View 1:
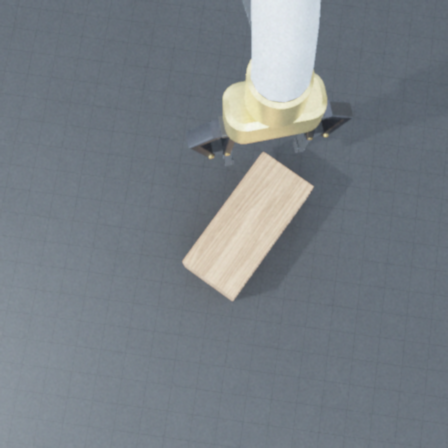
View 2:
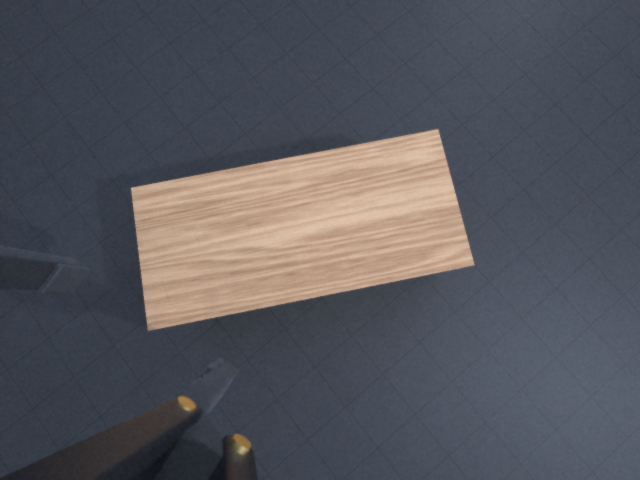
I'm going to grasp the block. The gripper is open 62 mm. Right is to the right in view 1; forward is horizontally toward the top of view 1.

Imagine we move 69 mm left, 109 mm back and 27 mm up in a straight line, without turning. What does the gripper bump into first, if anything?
Nothing
